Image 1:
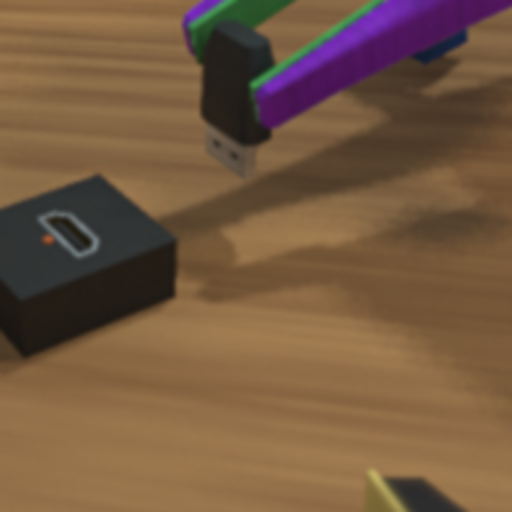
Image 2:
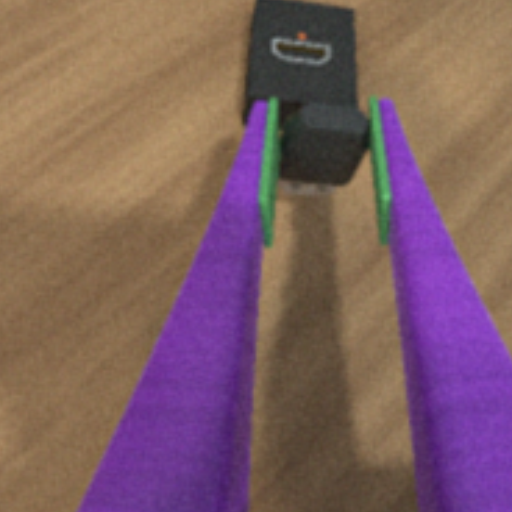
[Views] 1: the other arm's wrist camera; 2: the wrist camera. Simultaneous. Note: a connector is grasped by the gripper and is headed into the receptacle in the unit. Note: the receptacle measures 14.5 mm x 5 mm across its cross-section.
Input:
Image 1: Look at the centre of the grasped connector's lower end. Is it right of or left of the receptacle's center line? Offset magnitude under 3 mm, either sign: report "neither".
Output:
Right
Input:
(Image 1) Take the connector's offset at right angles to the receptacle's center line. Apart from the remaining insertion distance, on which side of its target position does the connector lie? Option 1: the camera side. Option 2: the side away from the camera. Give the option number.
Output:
2
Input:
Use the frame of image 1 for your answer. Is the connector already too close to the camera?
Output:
No
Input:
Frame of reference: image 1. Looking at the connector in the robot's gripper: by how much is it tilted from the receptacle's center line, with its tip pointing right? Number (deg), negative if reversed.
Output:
0
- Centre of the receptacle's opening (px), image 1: (70, 232)
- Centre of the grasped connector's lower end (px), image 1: (232, 163)
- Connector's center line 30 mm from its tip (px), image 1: (241, 37)
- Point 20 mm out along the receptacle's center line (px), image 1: (68, 147)
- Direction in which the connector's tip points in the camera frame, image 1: [0.05, 0.81, 0.58]
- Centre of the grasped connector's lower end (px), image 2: (305, 187)
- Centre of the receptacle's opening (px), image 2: (301, 51)
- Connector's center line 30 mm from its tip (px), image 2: (334, 120)
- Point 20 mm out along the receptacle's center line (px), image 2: (316, 3)
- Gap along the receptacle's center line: 1 mm
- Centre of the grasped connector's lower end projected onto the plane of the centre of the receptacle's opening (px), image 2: (304, 189)
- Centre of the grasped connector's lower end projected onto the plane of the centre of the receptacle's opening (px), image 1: (232, 168)
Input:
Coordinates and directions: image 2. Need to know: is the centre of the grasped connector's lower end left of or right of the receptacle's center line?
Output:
Right
